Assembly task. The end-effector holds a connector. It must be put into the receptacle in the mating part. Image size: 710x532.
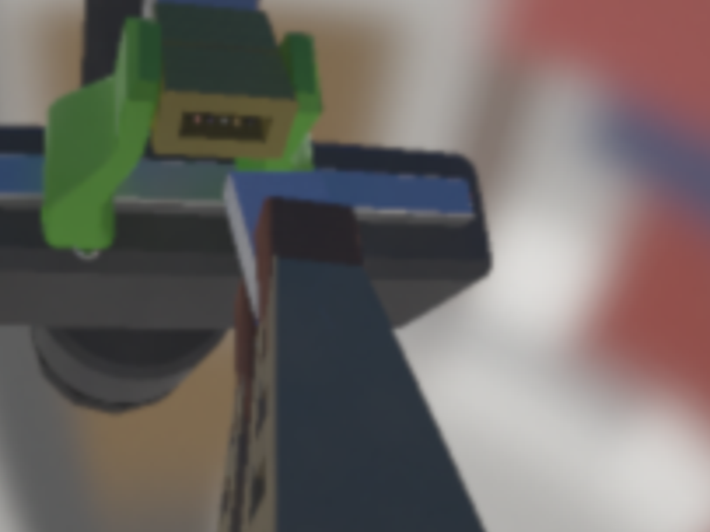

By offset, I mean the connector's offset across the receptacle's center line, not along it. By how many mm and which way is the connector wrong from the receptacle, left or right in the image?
5 mm right

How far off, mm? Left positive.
-5 mm

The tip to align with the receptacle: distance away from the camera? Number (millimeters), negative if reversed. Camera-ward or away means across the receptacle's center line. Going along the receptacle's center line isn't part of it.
-2

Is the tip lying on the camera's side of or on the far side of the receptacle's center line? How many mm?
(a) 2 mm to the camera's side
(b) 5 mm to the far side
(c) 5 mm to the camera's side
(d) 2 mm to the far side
d

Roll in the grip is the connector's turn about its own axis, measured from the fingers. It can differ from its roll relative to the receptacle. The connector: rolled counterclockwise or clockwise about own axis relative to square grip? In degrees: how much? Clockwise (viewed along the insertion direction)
0 deg

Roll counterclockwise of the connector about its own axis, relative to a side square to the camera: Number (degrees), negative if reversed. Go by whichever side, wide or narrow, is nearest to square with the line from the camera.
-25

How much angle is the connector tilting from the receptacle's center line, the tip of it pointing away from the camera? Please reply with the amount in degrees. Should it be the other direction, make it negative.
0

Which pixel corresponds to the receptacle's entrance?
(225, 127)

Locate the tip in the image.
(271, 182)

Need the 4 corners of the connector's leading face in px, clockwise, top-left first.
(228, 169), (319, 170), (311, 193), (223, 194)

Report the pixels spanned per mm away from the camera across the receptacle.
5.2

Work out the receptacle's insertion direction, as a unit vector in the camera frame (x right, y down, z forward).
[-0.13, -0.74, 0.66]

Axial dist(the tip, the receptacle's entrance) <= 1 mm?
No

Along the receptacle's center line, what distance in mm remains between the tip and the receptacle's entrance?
11 mm

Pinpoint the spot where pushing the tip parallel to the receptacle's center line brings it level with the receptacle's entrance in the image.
(258, 130)
